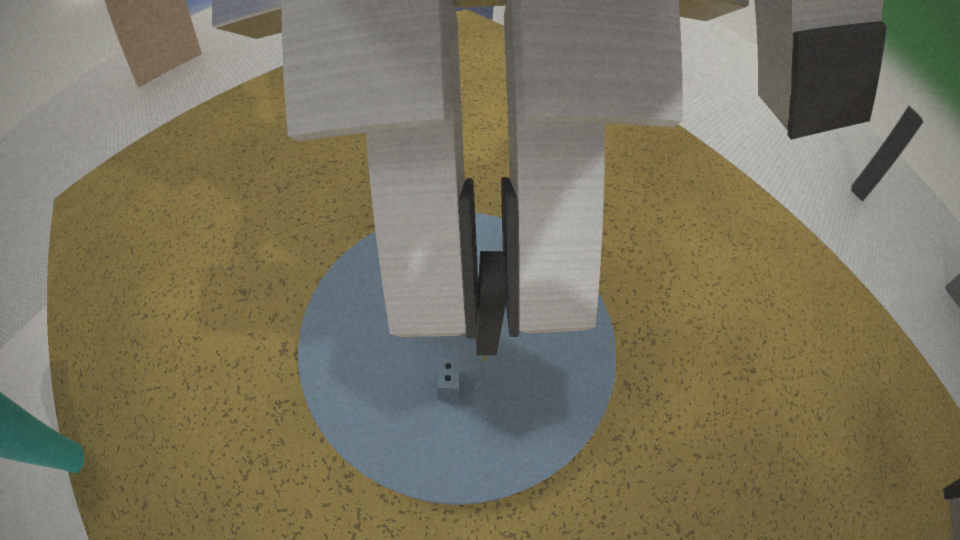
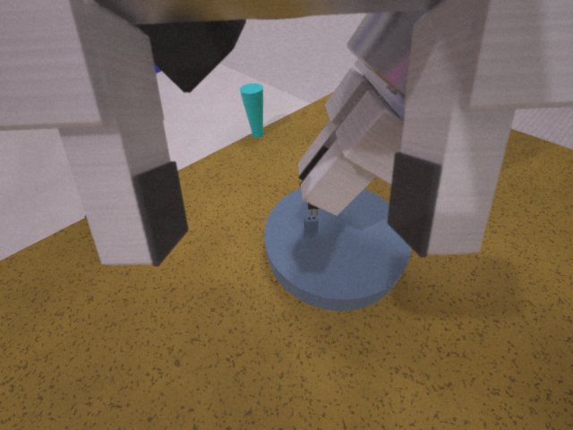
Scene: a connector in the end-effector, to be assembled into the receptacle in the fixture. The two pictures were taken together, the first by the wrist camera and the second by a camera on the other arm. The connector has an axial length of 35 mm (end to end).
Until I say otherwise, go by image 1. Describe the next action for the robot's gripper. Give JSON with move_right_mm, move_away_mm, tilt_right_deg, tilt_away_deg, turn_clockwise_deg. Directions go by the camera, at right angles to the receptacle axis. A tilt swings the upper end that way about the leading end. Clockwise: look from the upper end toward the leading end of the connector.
{"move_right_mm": -8.8, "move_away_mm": -0.8, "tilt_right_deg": 2, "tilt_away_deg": 0, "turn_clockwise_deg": 0}
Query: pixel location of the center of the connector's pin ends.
[484, 352]
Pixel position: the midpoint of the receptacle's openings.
[448, 371]
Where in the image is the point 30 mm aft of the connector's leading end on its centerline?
[491, 286]
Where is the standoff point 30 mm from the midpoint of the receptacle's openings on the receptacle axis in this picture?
[447, 321]
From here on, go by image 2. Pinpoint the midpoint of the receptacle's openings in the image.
[311, 218]
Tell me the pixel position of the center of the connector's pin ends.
[313, 215]
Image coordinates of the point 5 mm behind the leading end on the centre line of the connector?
[314, 209]
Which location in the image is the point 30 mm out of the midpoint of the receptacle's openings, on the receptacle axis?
[313, 187]
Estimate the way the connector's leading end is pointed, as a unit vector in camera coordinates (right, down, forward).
[0.05, 0.67, 0.74]
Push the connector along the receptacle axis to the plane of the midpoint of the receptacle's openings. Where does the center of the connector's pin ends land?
[313, 228]
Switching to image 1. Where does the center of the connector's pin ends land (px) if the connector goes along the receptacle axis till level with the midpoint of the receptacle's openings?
[480, 371]
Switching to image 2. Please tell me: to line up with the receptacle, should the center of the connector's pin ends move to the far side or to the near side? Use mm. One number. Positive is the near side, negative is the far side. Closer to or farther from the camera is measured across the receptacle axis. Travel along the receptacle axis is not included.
-8.8
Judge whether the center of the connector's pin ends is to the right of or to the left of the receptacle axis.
right
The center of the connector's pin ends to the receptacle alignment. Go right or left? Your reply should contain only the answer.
left
